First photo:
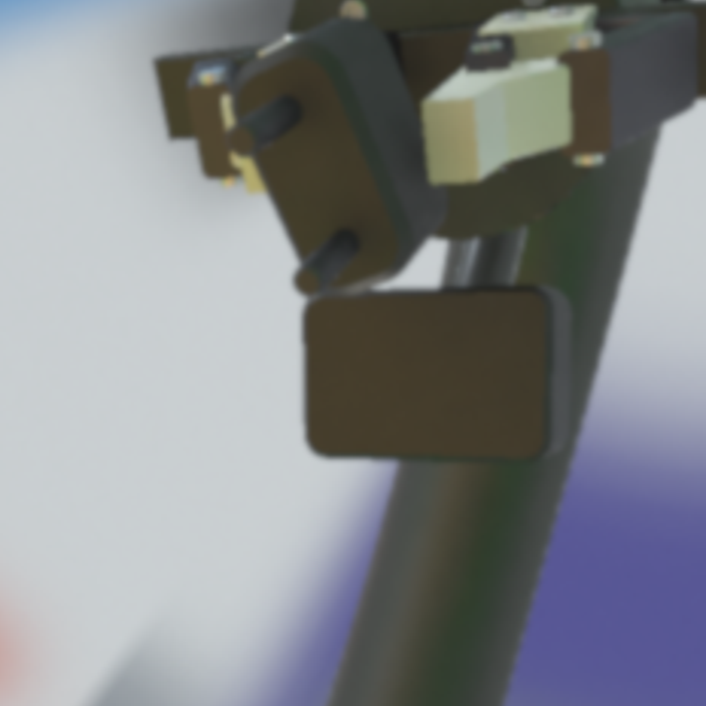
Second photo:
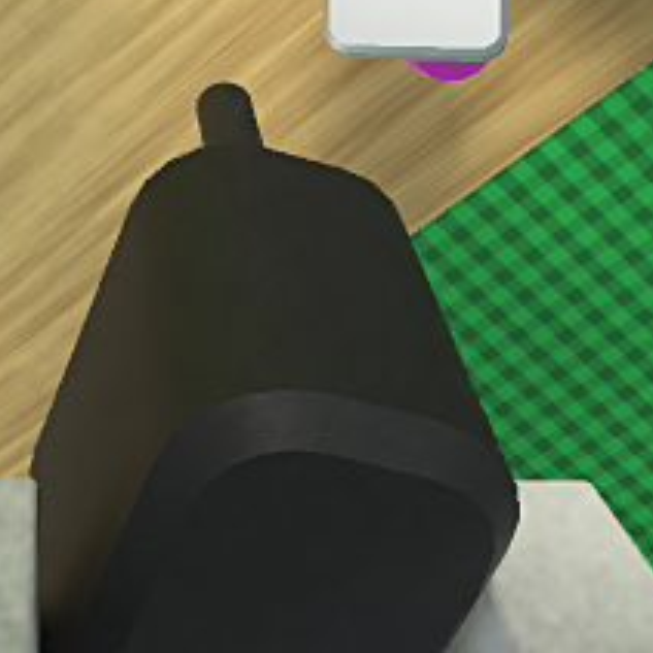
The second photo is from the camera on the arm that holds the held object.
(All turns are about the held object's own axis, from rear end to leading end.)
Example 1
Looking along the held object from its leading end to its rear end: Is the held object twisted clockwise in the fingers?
No
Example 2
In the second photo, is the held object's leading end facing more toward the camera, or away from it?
Away
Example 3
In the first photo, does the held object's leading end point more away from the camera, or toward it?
Toward
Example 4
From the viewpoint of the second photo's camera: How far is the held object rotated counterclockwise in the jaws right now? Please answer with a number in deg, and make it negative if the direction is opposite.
-17
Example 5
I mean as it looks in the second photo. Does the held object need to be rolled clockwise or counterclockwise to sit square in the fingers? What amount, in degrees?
Counterclockwise, 17°
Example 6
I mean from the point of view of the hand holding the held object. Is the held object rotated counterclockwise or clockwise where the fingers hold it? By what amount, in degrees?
Clockwise, 17°
